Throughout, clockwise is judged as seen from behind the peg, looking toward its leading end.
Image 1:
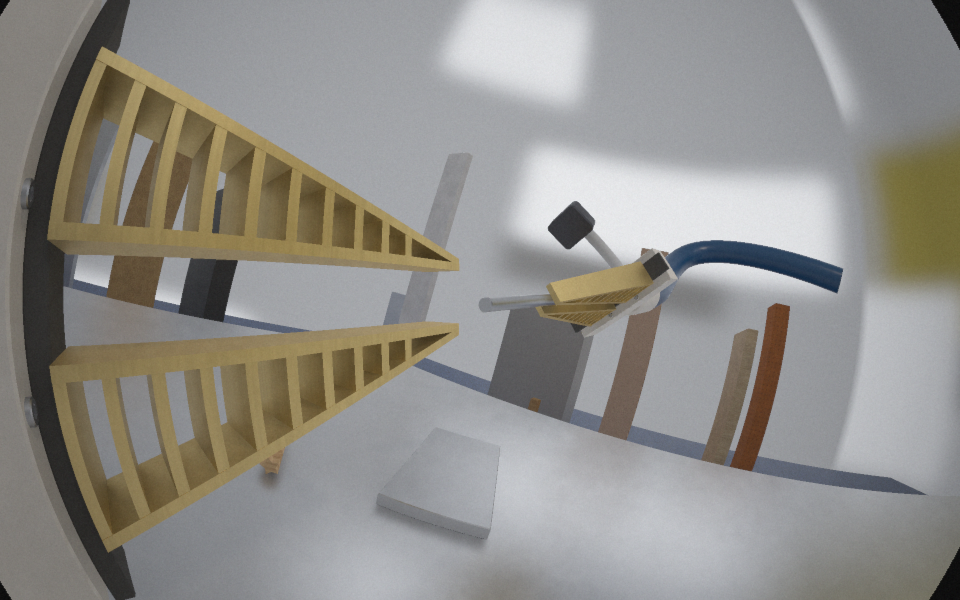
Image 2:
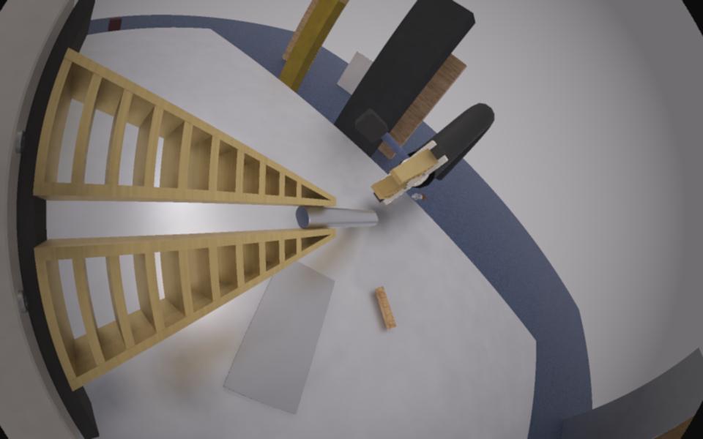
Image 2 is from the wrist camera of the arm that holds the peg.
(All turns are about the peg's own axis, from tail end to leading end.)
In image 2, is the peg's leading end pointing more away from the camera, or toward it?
away
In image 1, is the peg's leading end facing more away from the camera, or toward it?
toward
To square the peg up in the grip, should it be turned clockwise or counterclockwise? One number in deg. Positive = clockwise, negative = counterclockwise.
25
